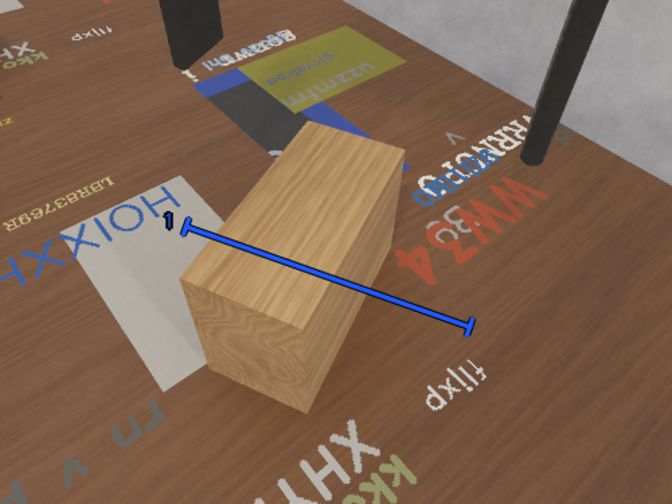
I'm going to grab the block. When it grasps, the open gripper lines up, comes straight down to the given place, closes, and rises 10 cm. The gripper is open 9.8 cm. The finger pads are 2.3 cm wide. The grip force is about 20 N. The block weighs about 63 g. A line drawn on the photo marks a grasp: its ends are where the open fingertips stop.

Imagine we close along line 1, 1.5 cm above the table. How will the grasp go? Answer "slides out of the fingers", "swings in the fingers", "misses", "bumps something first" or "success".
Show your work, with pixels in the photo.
Open fingertips: (186, 226) and (469, 327)
Way in: clear.
The fingers overlap it by 3.2 cm from their tips.
Width at the pads: 3.2 cm
Once gripped, the pads press on it head-on.
Weight: about 63 g
Center of mass: (307, 258), 0.2 cm horizontally from the middle of where it's gripped
The pads can hold that.
Answer: success
